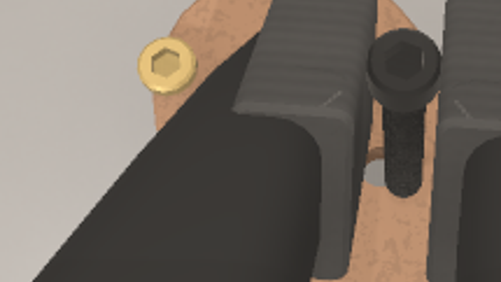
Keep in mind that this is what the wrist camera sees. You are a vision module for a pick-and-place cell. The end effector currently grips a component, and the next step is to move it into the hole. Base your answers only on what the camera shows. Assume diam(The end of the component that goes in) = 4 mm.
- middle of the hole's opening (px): (380, 166)
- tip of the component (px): (403, 180)
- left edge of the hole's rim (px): (360, 166)
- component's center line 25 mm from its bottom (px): (404, 82)
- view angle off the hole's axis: 15°
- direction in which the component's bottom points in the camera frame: [-0.01, 0.49, 0.87]
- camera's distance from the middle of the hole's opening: 12.6 cm
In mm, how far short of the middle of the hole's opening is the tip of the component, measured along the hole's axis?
Unclear when looking along the axis: about 0 to 6 mm. A look from the side would help.
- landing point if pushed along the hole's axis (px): (403, 186)
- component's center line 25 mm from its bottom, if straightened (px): (407, 106)
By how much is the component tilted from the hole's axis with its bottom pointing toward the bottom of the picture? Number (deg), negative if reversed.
5
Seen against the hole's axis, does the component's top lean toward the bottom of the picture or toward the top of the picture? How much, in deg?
up, 5°
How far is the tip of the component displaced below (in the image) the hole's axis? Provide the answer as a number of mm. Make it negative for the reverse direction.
2
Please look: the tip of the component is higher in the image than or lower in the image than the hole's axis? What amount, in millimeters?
lower, 2 mm
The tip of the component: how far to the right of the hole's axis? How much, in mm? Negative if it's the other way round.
2
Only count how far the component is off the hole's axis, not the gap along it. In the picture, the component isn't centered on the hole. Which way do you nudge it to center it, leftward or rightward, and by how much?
Leftward, 2 mm
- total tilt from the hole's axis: 5°
